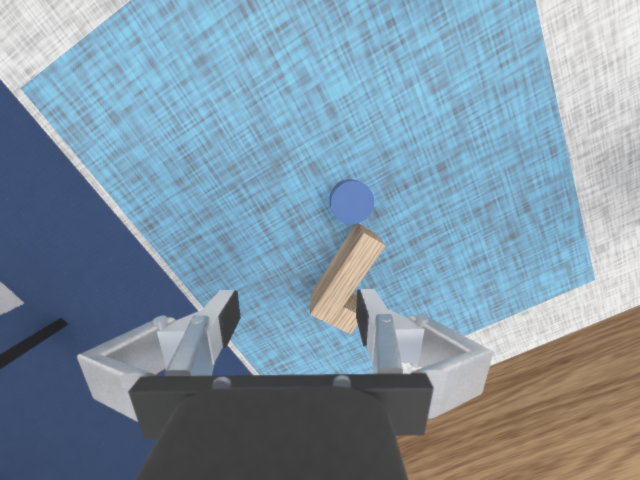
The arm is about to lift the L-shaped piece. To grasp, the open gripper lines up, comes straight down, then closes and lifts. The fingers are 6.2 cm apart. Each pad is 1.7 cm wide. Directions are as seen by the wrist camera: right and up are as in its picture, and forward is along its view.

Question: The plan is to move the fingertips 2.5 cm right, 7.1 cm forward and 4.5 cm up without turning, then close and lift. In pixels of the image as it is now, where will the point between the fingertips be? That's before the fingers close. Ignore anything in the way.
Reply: (336, 227)

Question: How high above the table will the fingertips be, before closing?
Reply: 1.1 cm

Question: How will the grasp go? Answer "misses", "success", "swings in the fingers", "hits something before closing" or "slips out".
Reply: hits something before closing
